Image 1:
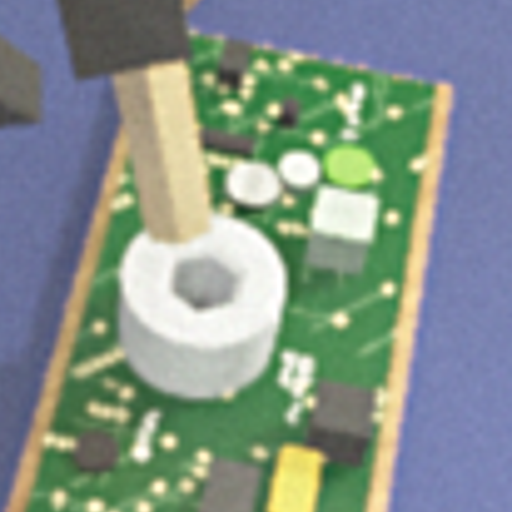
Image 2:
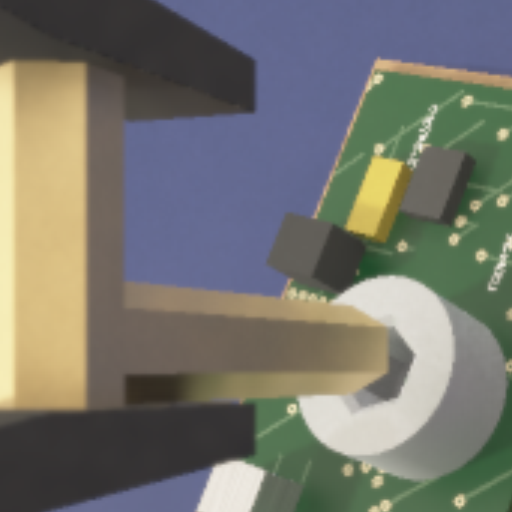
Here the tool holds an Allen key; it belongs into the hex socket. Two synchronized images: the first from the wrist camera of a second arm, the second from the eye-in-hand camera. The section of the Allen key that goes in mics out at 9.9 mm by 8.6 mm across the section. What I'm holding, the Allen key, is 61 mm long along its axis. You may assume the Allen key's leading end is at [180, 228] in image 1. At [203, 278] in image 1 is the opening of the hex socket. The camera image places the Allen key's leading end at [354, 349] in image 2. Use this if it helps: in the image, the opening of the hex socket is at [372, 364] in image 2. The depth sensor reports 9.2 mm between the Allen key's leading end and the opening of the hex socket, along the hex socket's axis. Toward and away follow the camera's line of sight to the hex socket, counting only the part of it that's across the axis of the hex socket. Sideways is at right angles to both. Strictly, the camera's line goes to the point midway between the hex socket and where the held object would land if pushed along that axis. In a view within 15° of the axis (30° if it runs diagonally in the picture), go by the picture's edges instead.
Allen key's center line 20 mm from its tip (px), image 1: [154, 94]
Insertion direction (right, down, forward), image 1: [-0.09, 0.48, 0.87]
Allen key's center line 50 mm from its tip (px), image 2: [102, 341]
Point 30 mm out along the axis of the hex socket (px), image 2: [210, 278]
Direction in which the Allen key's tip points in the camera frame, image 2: [0.36, 0.00, 0.93]
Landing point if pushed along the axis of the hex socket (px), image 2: [398, 373]
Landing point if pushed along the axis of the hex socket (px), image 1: [175, 271]
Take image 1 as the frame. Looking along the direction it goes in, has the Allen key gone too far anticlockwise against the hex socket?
Yes
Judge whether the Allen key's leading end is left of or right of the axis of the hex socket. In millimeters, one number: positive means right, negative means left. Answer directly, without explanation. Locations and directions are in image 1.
-4
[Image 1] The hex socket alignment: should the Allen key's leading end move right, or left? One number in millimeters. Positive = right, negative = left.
4
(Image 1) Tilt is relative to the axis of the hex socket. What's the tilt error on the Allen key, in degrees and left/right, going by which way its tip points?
15° right
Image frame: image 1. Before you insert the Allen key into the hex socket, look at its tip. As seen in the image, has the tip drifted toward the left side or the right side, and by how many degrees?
The right side, 15 degrees
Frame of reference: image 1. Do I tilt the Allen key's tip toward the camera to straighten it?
No.
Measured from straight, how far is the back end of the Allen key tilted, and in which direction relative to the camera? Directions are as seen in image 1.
15°, away from the camera
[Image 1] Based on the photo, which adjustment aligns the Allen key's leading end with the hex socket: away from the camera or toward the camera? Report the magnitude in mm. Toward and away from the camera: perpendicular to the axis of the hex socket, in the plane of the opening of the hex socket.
0 mm
